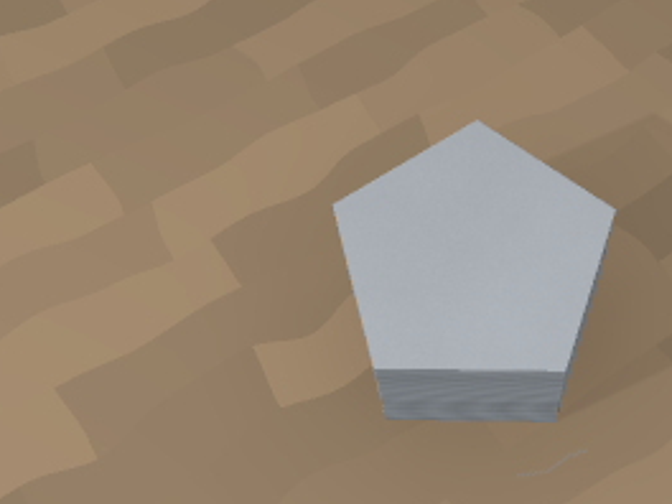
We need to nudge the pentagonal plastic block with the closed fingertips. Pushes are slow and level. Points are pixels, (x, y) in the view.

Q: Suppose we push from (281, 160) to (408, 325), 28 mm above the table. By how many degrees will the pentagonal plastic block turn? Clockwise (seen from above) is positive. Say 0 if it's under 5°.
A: -39
